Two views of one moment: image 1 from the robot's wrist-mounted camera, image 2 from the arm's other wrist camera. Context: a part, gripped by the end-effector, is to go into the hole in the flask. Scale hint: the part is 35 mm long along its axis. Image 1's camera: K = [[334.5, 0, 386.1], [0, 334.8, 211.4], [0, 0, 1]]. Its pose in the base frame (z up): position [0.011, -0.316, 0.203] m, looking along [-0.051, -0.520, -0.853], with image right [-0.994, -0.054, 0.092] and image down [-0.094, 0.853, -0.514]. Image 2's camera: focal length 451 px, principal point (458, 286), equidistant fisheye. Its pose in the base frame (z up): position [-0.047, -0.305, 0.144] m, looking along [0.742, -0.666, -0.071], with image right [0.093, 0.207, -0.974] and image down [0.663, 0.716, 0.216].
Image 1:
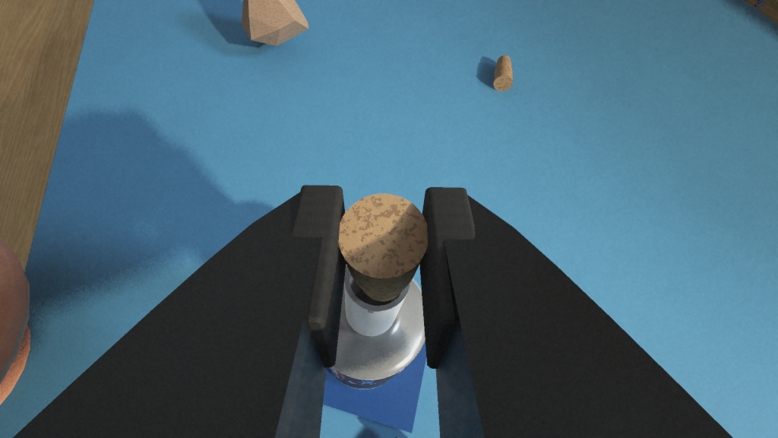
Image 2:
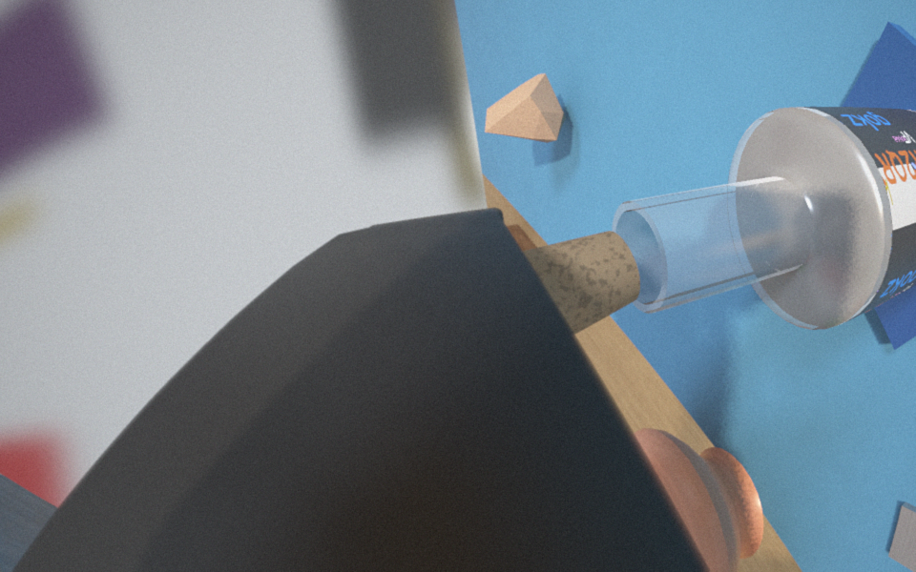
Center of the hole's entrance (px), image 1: (377, 277)
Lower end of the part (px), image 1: (382, 279)
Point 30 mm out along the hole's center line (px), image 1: (386, 230)
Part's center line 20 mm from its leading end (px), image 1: (382, 257)
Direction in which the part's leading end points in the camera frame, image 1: [-0.01, 0.42, 0.91]
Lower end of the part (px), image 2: (619, 266)
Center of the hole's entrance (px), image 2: (637, 257)
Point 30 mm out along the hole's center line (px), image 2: (467, 296)
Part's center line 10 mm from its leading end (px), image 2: (566, 287)
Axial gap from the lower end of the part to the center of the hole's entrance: 0.48 cm
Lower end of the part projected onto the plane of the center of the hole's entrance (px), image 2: (644, 260)
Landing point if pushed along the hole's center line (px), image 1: (381, 284)
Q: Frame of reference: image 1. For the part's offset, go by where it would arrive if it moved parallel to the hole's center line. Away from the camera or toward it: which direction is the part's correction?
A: Away from the camera.
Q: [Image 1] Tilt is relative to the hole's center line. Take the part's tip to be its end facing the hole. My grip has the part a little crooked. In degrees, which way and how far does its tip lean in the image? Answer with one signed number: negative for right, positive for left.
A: -3.2°
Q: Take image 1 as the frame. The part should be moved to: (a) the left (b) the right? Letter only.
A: a
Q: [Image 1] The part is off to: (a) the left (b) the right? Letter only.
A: b
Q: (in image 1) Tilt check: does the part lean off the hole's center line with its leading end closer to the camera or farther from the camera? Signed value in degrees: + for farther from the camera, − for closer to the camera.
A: +6.8
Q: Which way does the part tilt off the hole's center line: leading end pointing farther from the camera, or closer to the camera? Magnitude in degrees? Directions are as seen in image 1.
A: 6.8° farther
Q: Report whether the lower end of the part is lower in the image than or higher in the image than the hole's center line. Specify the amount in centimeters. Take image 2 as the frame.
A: 0.08 cm lower
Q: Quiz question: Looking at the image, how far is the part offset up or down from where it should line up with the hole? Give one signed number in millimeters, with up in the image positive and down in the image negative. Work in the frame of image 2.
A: -0.8 mm
